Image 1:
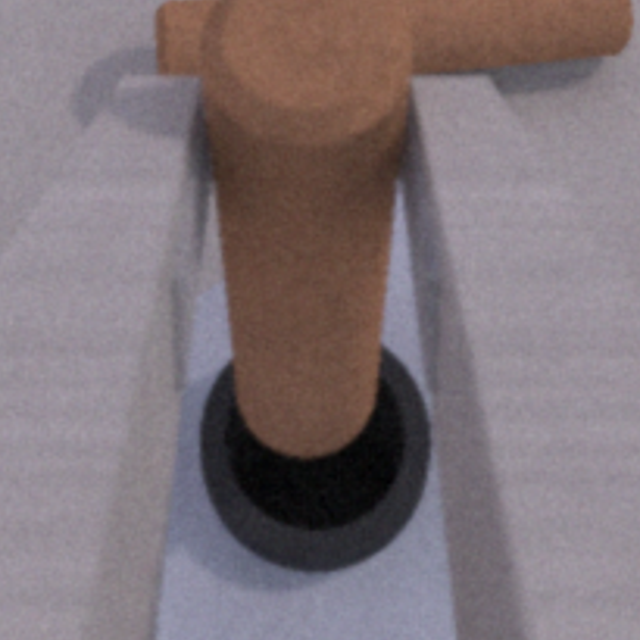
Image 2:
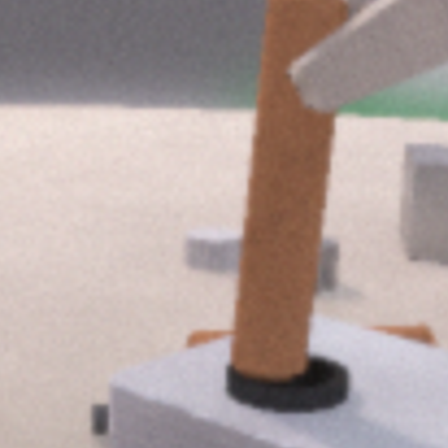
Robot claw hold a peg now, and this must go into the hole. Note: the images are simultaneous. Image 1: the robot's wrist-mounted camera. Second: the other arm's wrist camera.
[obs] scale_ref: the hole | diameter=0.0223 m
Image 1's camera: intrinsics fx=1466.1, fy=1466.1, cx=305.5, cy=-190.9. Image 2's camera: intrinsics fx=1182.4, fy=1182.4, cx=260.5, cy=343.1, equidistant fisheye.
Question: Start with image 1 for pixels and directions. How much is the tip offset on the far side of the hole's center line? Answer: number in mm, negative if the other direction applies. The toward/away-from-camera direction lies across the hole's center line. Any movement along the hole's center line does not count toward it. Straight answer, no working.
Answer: +5.4

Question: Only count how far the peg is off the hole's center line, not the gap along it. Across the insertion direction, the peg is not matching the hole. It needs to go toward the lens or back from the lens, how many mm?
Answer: Toward the lens, 5.4 mm.

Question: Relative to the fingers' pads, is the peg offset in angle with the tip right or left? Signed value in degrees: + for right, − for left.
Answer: 0

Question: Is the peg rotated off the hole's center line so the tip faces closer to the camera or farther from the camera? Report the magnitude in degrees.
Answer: 4 deg farther
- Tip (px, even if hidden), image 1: (305, 388)
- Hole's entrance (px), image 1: (315, 434)
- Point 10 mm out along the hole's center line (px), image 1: (316, 402)
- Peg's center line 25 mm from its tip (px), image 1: (305, 314)
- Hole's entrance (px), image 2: (288, 370)
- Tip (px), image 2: (266, 371)
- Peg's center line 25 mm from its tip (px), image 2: (278, 265)
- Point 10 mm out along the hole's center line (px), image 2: (290, 329)
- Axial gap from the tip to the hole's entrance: 0.6 mm
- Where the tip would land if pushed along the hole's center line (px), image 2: (266, 373)
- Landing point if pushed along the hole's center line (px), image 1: (305, 390)

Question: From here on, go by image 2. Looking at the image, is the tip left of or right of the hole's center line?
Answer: Left

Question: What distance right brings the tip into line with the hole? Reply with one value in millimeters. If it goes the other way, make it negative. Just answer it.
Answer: +4.9
